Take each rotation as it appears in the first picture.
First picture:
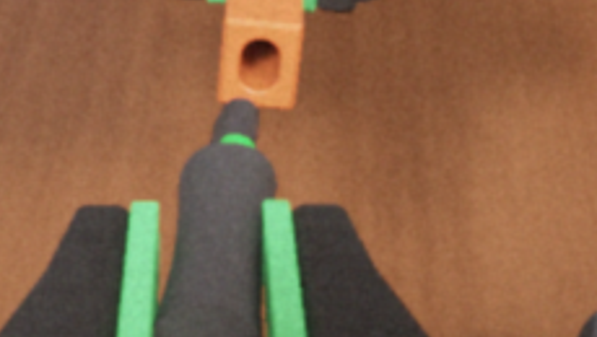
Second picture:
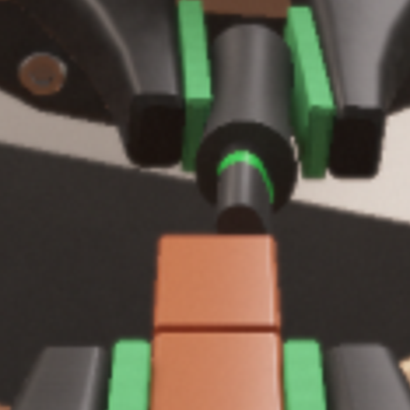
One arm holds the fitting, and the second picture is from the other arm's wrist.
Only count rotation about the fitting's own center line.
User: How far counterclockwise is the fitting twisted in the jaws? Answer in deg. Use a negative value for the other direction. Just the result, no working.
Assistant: -27

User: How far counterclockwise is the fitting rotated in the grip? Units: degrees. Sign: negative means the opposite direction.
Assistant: -27
